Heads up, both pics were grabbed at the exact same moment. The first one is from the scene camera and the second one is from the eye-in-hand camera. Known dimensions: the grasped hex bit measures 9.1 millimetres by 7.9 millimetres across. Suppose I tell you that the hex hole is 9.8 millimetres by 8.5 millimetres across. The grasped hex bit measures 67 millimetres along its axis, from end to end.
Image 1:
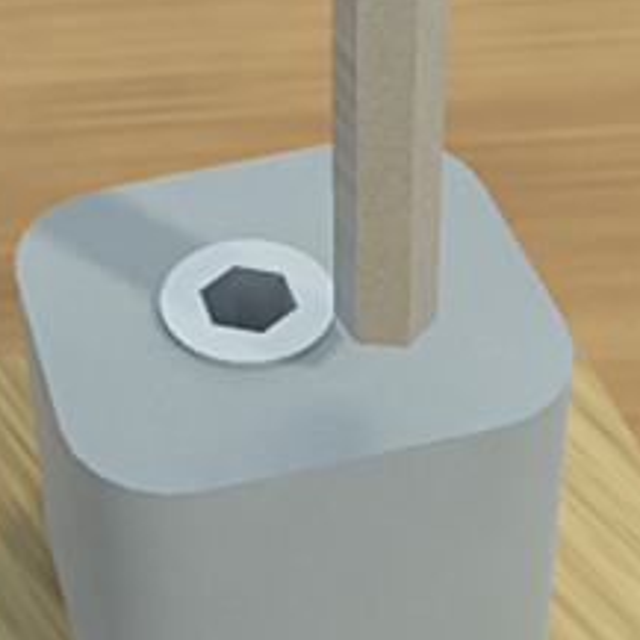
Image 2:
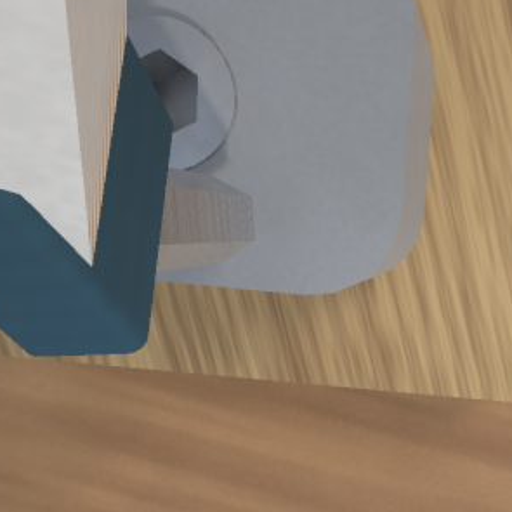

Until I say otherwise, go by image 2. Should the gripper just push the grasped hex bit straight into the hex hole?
No. Twist the grasped hex bit 8° clockwise, as seen from its tail end. Move the grasped hex bit 11.5 mm up in the image and 10.7 mm away from the camera. Then guide it straight in.
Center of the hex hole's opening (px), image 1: (248, 298)
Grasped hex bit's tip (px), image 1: (384, 318)
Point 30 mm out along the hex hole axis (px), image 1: (239, 46)
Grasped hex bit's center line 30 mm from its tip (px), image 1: (388, 48)
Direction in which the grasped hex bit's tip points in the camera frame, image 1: [0.08, 0.82, 0.57]
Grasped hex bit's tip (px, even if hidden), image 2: (217, 220)
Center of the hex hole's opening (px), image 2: (158, 94)
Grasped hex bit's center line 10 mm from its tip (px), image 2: (187, 218)
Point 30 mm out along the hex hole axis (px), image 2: (23, 38)
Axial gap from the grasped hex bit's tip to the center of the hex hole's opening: 7.0 mm
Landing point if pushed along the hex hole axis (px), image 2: (235, 220)
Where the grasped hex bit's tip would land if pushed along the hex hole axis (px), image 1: (383, 374)
